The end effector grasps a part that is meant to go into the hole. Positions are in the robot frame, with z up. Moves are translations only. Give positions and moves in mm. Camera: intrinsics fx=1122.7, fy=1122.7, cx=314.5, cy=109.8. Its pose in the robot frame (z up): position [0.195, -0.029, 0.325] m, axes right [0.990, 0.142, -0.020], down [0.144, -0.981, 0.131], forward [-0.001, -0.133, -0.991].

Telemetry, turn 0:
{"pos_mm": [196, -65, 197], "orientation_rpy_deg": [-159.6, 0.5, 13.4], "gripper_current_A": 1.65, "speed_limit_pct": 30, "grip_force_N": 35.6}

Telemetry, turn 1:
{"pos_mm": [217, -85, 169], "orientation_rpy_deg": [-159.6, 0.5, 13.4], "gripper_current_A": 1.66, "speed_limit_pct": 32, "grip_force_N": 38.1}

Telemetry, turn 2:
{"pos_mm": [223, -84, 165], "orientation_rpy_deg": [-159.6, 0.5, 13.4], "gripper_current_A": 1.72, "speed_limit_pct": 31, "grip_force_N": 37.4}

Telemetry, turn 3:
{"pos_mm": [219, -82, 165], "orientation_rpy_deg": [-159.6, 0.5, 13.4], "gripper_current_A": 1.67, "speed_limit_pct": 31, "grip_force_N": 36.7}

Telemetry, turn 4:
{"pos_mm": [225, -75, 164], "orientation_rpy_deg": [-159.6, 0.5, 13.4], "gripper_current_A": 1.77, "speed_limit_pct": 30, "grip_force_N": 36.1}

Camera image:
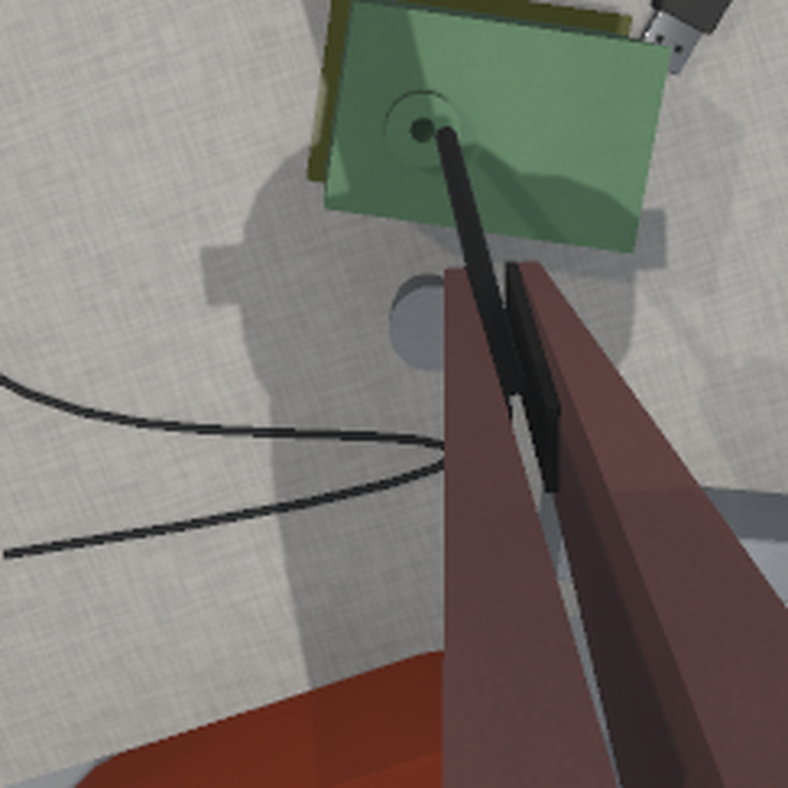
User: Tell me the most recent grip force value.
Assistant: 36.1 N
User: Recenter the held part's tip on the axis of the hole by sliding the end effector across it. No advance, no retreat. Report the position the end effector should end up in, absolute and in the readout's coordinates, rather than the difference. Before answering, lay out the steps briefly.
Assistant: Now at [225, -75, 164]
Move by [-4, -1, 0]
x: 225 - 4 = 221
y: -75 - 1 = -76
z: 164 + 0 = 164
So: [221, -76, 164]
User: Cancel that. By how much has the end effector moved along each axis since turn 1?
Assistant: [8, 10, -5]
